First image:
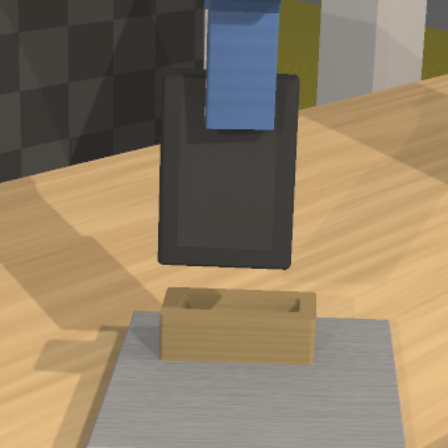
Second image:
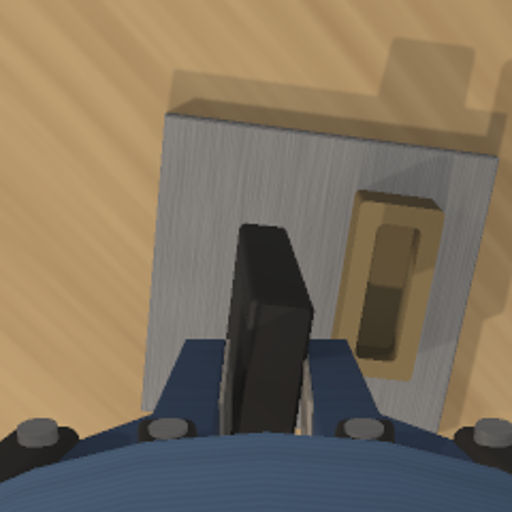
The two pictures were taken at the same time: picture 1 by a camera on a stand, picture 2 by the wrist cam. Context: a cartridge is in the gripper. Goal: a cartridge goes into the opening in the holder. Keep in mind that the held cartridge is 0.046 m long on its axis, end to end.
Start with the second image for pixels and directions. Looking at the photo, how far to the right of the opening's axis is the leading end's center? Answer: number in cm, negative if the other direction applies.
-2.76
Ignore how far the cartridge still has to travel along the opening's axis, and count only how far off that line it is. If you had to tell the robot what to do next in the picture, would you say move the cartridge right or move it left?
I'd say move it right.
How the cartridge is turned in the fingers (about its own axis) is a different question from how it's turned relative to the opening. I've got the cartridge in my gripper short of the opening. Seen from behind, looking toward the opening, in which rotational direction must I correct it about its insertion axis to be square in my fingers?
Counter-clockwise
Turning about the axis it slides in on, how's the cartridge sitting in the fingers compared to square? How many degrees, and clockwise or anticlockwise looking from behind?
7 degrees clockwise
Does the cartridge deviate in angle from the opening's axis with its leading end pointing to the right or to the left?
left
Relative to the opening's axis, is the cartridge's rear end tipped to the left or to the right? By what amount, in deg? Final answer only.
4° right
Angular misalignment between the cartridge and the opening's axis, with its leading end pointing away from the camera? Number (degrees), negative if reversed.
-1
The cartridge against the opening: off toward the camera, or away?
toward the camera
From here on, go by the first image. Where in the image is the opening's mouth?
(240, 303)
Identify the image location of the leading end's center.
(225, 262)
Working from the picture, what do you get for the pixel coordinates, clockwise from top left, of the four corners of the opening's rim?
(182, 293), (300, 297), (299, 312), (178, 308)
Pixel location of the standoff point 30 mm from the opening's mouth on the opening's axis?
(243, 197)
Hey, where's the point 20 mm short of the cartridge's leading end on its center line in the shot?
(228, 181)
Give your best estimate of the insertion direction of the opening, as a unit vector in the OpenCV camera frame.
[-0.07, 0.96, 0.29]
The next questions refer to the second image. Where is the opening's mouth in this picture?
(387, 295)
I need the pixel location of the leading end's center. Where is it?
(253, 301)
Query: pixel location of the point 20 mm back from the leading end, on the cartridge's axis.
(259, 338)
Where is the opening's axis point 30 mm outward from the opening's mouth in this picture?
(407, 342)
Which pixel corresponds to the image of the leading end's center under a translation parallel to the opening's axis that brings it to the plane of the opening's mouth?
(255, 268)
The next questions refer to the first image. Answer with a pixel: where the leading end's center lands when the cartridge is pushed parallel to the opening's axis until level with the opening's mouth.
(222, 352)
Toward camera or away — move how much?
30.0 mm away from the camera.
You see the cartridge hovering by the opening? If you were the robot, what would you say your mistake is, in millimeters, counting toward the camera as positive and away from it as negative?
+30.0 mm
